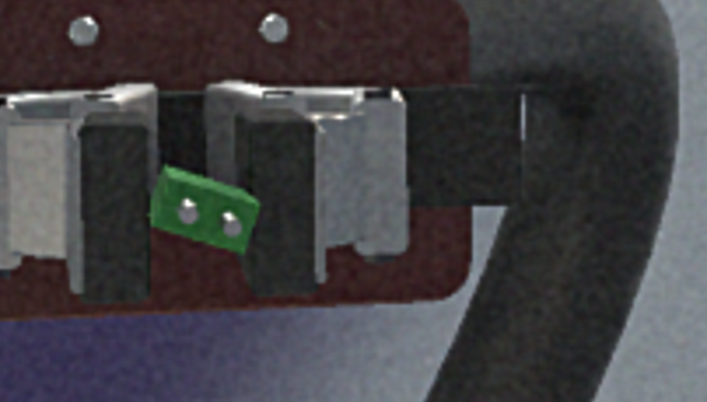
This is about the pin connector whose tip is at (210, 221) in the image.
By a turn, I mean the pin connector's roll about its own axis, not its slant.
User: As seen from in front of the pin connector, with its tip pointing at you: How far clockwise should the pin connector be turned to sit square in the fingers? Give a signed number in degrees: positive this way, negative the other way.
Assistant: -19.4
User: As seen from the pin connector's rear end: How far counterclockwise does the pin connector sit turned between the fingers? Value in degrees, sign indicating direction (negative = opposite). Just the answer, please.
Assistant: +19.4
